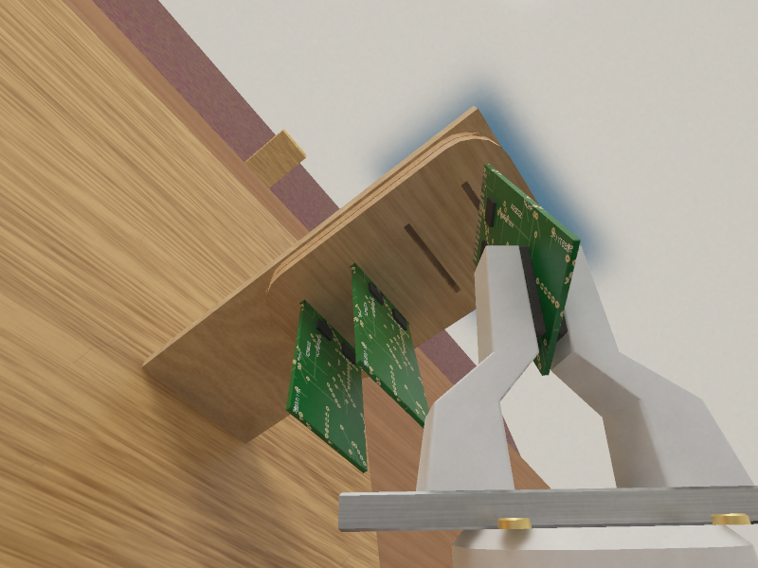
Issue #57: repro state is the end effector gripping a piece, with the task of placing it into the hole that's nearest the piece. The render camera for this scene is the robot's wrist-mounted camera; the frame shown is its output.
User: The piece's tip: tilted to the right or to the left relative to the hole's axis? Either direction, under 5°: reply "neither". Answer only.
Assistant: neither

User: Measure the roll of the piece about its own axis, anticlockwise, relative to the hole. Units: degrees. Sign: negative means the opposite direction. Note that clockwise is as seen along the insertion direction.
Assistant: -38

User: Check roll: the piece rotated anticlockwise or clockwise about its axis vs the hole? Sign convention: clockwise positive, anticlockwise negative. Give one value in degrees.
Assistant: 38

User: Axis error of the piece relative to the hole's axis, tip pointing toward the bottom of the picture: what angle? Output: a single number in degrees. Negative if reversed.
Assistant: 0

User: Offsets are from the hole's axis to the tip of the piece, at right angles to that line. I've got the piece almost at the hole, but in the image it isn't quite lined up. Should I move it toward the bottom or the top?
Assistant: bottom

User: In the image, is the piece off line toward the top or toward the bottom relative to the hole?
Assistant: Toward the top

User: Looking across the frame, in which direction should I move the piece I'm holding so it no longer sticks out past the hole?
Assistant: To the right.
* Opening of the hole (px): (489, 220)
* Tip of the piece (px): (480, 215)
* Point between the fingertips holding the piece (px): (525, 260)
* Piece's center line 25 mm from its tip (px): (505, 245)
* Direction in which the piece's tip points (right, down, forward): [-0.08, -0.47, 0.88]
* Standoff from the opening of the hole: 7.5 mm
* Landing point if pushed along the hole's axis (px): (474, 207)
